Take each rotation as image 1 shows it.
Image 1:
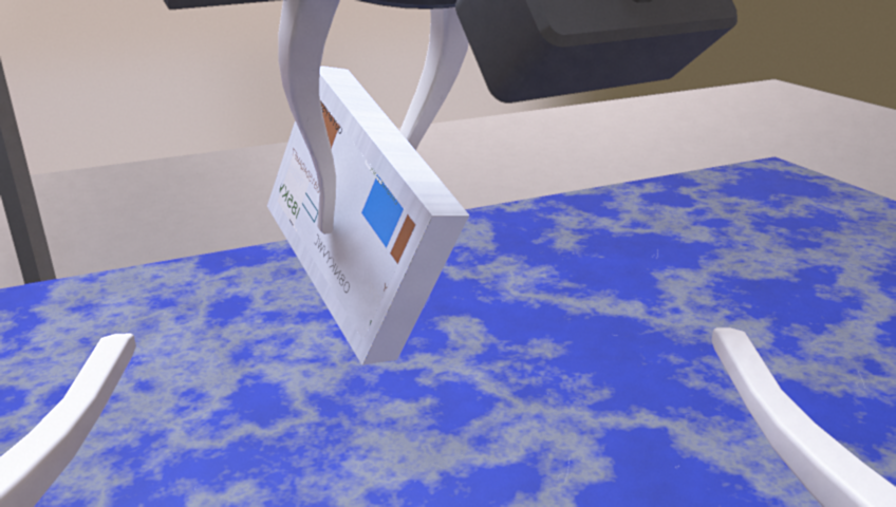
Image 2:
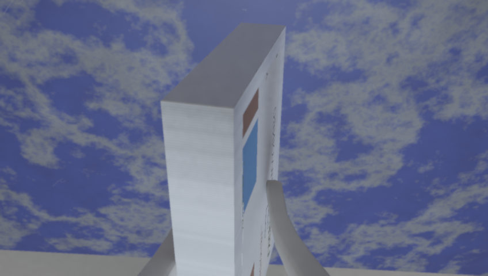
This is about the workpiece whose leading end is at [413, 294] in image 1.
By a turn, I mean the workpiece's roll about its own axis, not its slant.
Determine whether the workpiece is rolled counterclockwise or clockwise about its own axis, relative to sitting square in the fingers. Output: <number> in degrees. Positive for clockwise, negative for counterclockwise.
+15
